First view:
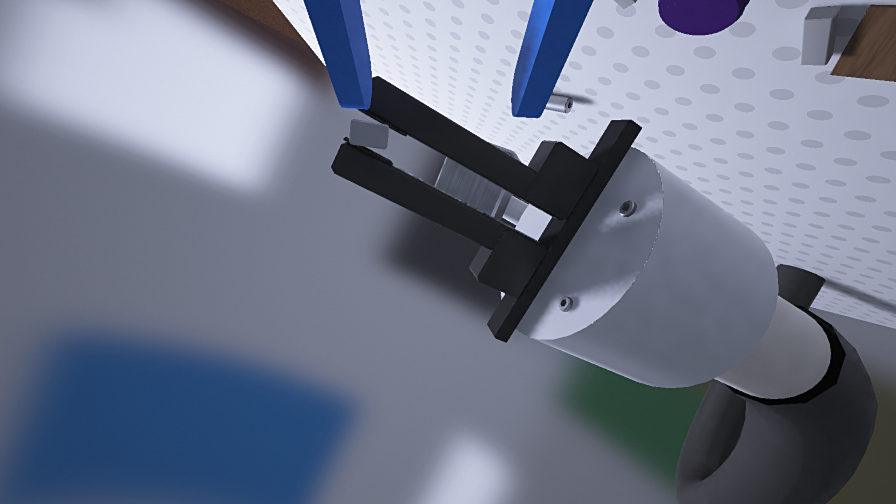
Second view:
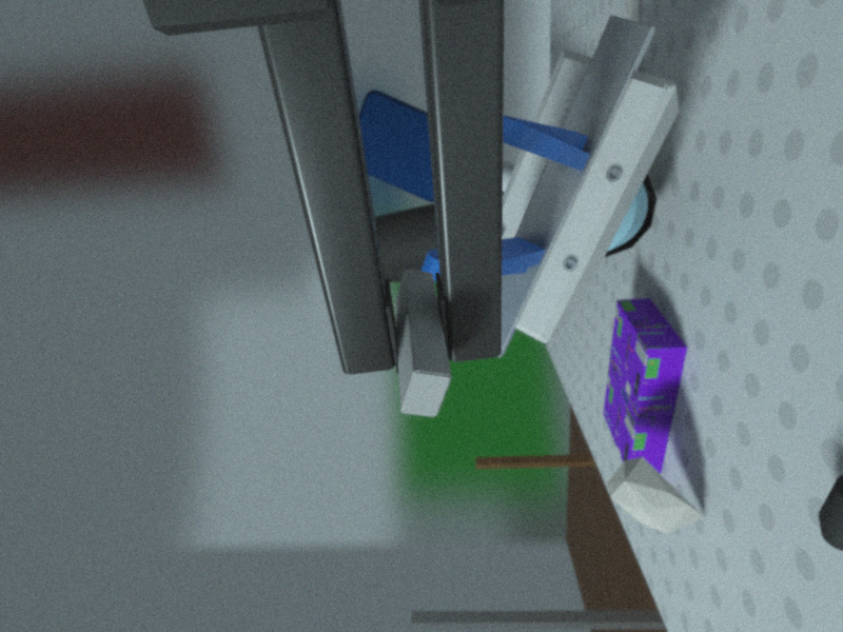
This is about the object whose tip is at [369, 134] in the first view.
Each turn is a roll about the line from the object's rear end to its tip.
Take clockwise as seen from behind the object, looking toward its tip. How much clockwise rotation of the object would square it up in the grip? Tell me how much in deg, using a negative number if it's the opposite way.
-19

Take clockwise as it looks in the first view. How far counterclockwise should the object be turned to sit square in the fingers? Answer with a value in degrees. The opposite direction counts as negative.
-19

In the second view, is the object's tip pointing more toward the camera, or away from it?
Away
